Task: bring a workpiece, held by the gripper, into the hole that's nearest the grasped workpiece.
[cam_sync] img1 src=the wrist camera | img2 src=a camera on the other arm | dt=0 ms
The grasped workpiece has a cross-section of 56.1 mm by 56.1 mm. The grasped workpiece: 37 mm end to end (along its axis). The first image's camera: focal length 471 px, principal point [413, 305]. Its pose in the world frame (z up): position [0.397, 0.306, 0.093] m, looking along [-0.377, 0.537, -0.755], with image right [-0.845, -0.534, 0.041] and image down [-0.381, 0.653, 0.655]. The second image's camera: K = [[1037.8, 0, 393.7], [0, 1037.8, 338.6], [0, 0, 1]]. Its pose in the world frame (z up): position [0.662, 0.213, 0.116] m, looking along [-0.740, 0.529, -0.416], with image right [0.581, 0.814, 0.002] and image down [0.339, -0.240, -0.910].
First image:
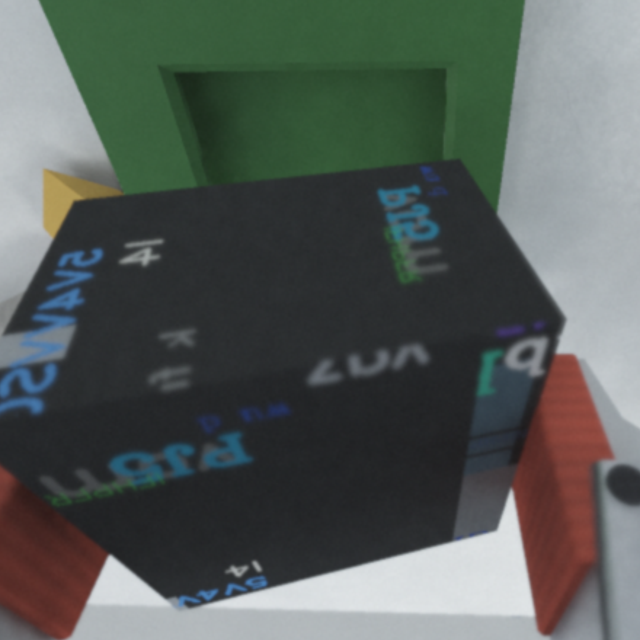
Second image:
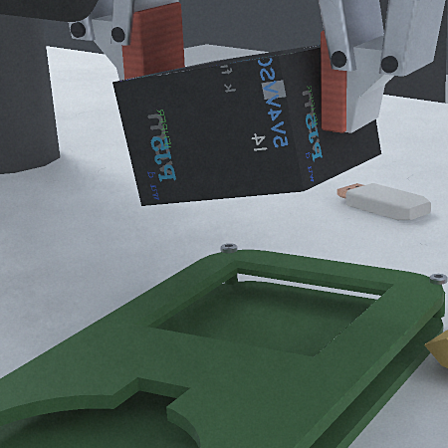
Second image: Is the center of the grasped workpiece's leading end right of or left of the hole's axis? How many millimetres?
Right, 1 mm
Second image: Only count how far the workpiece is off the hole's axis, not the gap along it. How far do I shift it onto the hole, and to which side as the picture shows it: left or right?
1 mm to the left
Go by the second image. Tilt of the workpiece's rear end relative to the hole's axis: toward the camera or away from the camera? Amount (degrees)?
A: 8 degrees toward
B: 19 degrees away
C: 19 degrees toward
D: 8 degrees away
D
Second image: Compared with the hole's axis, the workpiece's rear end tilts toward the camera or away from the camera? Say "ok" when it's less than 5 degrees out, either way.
Away
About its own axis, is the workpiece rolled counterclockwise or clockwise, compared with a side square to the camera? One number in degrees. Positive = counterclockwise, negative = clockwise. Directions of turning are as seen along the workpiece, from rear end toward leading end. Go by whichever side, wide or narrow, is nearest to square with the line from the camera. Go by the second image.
-31
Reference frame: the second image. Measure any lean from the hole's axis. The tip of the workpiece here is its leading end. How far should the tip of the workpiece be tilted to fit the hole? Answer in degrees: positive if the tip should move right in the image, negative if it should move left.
-8°
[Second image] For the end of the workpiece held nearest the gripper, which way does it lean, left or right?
left
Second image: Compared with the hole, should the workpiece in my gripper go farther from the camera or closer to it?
It should go closer to the camera.
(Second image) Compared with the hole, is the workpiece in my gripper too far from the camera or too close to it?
It's too far from the camera.
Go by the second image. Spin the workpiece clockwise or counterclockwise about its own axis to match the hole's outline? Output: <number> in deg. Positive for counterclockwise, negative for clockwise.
0
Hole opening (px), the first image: [327, 198]
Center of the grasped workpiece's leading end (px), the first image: [308, 311]
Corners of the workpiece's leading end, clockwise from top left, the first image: [74, 199], [459, 158], [442, 376], [198, 422]
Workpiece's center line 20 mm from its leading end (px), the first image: [317, 396]
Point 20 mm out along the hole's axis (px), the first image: [318, 241]
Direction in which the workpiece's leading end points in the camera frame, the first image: [-0.23, -0.67, 0.70]
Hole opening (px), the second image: [270, 303]
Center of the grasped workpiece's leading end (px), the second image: [266, 179]
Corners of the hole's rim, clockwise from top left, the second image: [142, 322], [236, 262], [387, 285], [311, 353]
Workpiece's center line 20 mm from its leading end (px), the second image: [253, 115]
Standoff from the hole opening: 42 mm
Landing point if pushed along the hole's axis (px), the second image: [272, 301]
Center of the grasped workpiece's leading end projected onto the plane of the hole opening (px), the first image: [328, 204]
